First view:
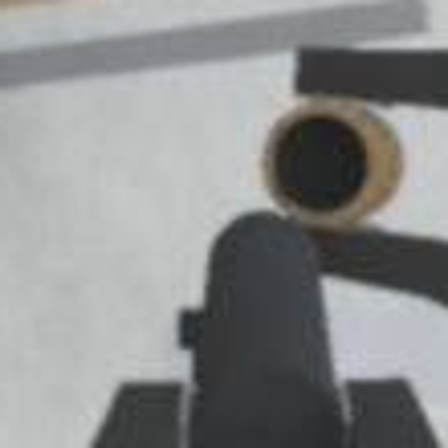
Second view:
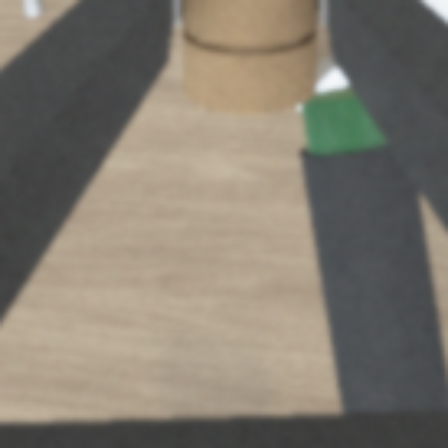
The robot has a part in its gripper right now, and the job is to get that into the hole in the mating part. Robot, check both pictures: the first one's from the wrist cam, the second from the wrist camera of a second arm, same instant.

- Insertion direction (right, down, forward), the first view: [0.19, -0.19, 0.96]
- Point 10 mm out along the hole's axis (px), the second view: (250, 154)
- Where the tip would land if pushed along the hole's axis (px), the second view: (346, 71)
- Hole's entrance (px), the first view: (320, 164)
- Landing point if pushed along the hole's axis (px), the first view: (267, 251)
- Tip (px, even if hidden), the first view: (263, 252)
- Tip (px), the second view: (346, 91)
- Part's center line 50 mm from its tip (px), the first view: (264, 351)
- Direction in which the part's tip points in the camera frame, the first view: [-0.06, -0.37, 0.93]
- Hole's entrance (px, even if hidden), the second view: (250, 90)
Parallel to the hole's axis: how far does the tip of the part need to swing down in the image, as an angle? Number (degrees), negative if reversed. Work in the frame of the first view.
+10.9
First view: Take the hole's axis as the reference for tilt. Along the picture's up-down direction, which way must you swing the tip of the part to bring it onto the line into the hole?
Downward
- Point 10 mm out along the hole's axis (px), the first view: (306, 164)
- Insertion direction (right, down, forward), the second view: [0.01, -0.96, -0.29]
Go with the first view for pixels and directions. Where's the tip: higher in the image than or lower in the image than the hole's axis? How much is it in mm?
Lower, 14 mm
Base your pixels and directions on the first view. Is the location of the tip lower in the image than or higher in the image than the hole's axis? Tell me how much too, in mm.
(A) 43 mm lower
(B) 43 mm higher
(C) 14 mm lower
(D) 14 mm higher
C
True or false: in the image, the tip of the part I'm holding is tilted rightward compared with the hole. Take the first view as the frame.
False
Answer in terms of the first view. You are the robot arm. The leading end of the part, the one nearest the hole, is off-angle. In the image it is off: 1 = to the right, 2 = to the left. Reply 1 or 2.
2
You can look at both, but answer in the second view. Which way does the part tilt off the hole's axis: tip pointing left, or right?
Left
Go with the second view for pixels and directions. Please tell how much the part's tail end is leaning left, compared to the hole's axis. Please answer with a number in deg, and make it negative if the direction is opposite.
-10.0
